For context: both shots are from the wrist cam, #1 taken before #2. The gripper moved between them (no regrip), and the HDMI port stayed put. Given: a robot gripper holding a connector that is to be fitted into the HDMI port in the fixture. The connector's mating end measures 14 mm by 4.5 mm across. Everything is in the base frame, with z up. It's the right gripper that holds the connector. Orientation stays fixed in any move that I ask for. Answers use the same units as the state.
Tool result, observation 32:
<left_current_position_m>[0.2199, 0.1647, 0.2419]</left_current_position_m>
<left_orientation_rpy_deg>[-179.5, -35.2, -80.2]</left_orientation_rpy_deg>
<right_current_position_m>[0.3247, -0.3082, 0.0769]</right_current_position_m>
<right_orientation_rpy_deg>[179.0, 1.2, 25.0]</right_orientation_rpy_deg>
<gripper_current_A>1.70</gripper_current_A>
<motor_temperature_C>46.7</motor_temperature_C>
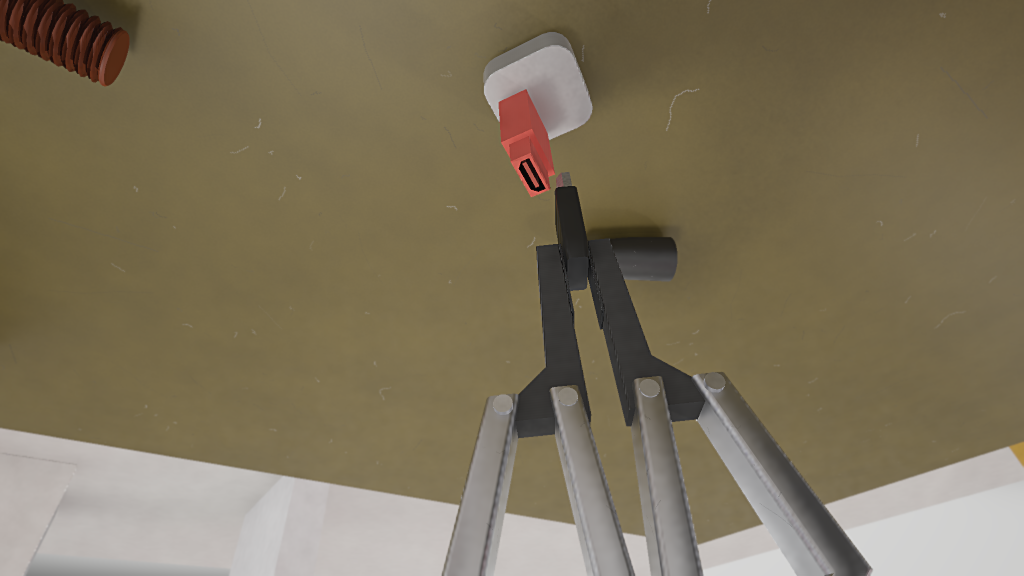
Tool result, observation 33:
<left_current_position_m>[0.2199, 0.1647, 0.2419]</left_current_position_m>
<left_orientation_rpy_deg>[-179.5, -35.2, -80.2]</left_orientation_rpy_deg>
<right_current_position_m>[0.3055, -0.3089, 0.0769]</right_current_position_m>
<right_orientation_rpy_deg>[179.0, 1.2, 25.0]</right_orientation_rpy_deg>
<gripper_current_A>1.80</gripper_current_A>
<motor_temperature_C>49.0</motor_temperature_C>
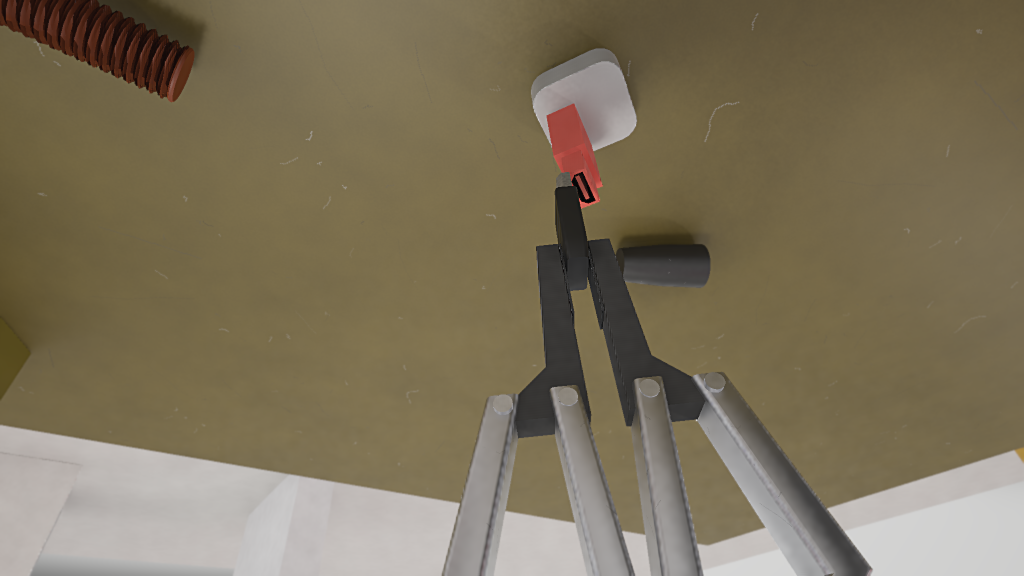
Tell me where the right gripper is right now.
[0.3055, -0.3089, 0.0769]

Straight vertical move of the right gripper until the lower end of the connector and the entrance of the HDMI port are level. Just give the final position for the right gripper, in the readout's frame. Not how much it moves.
[0.3055, -0.3089, 0.0752]

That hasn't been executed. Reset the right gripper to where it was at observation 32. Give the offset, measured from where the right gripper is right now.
[0.0192, 0.0007, 0.0000]
